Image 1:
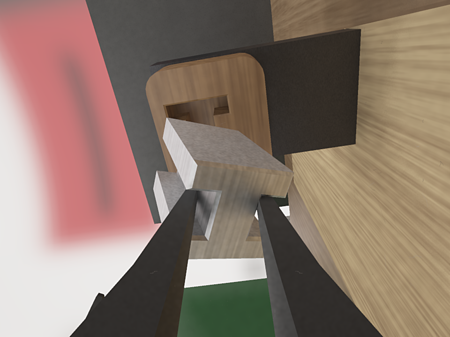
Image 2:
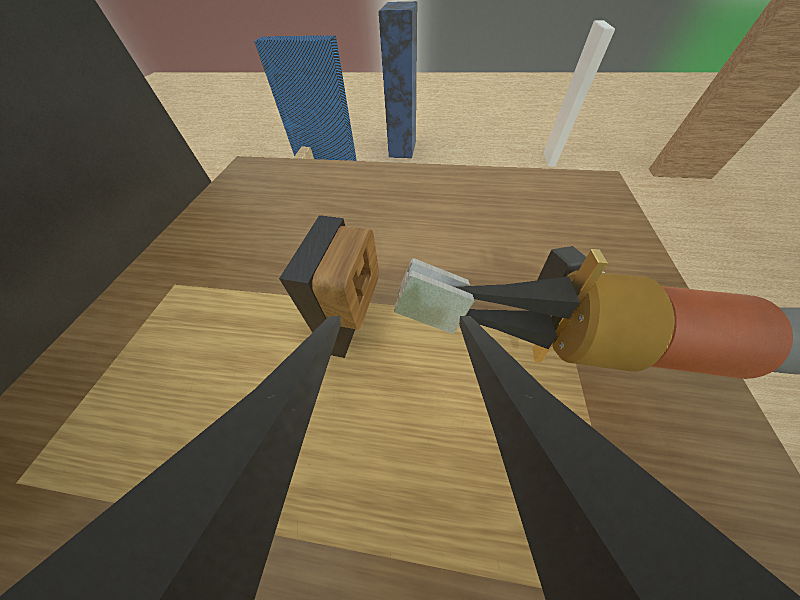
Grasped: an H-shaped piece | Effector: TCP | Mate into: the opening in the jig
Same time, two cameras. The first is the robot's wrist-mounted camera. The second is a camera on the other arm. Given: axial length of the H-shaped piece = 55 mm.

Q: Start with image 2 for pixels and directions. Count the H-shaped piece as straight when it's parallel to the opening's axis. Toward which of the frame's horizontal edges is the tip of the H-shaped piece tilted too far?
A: Toward the top edge
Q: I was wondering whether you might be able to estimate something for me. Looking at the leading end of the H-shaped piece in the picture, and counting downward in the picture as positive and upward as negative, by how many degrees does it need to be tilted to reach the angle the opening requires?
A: +12°
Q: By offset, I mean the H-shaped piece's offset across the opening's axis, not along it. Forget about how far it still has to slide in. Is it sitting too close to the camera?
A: Yes
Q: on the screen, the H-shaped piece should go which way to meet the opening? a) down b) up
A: b
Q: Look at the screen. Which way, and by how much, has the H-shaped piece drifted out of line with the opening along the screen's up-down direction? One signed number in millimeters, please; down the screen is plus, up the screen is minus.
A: +1.0 mm
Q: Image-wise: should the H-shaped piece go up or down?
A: Up
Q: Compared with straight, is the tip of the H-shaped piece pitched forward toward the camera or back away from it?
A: The tip is pitched forward toward the camera.
